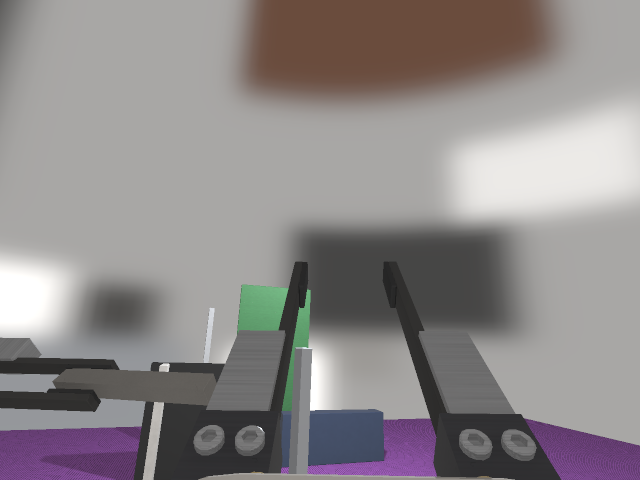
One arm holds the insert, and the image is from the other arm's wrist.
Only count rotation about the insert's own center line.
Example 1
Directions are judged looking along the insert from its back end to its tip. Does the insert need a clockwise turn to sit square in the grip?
Yes
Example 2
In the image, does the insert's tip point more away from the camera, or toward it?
Toward
